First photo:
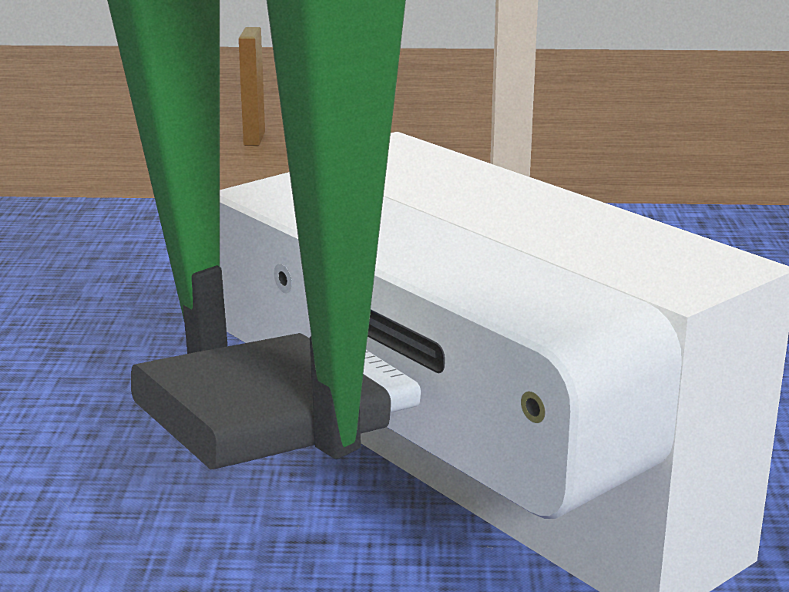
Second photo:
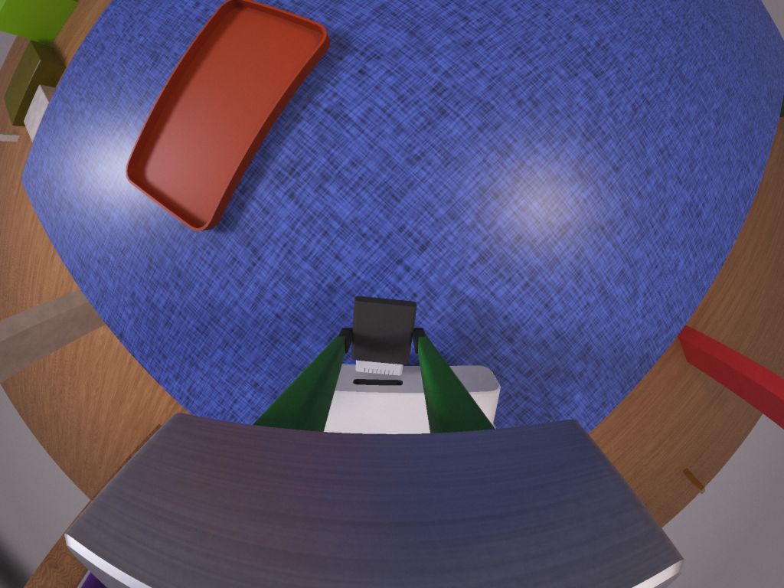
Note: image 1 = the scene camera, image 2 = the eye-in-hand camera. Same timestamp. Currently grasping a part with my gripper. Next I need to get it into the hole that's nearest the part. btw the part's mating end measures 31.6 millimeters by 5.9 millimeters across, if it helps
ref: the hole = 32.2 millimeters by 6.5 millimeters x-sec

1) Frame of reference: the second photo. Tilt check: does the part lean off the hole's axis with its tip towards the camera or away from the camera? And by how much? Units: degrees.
Away, 6°
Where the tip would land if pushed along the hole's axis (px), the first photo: (394, 364)
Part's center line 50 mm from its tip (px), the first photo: (179, 412)
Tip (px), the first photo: (379, 369)
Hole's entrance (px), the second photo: (377, 382)
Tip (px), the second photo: (378, 371)
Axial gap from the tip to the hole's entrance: 4.5 mm
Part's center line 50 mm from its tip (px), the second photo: (385, 304)
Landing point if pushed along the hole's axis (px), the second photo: (378, 377)
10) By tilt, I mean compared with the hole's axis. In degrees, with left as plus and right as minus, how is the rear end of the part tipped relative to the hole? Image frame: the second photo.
-4°
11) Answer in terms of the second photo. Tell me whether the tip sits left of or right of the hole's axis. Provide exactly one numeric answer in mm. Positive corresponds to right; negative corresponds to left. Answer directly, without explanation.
0.5
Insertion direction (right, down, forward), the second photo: [-0.02, 0.97, 0.25]
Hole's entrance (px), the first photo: (395, 336)
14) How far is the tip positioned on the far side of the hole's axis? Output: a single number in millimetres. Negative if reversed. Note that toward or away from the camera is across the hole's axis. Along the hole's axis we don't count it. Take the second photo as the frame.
7.1
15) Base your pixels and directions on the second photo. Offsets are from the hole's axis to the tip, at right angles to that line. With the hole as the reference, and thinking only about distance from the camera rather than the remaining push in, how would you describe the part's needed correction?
Closer to the camera
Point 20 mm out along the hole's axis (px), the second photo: (378, 355)
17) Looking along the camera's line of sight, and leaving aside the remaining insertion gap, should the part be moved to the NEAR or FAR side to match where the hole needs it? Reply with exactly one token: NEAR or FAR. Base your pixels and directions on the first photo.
NEAR
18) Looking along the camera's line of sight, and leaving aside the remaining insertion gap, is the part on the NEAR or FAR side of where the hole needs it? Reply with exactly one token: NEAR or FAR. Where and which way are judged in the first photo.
FAR
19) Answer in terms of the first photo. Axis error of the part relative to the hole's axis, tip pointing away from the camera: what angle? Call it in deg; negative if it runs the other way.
-1
